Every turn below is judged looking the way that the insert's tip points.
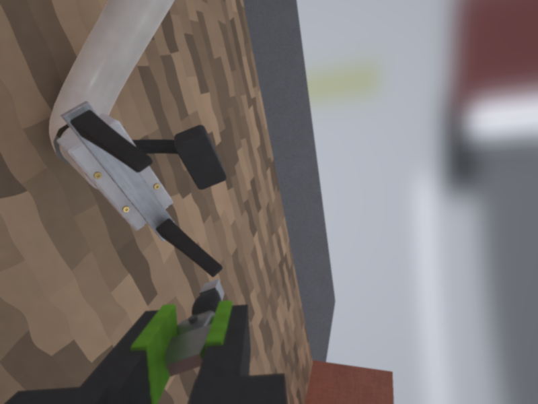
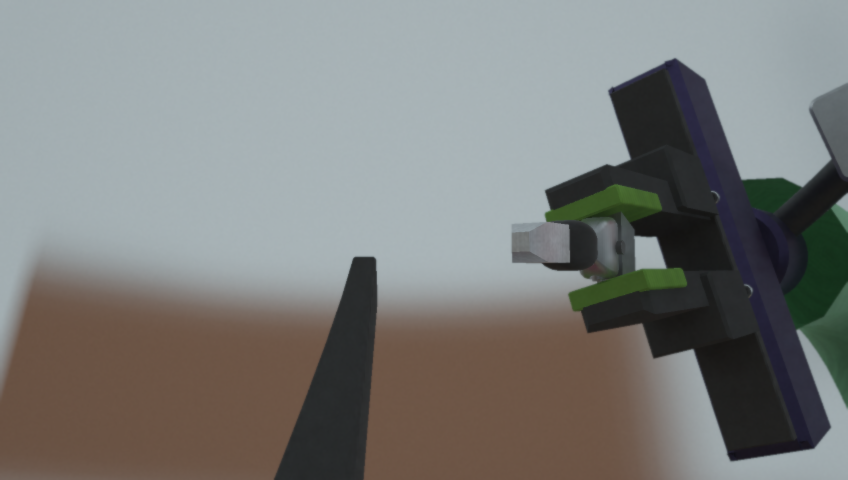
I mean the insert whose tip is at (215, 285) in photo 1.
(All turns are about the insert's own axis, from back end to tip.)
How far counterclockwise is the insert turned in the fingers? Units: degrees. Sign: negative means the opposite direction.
16
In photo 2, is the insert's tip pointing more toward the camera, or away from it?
Toward
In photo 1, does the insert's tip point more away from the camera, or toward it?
Away
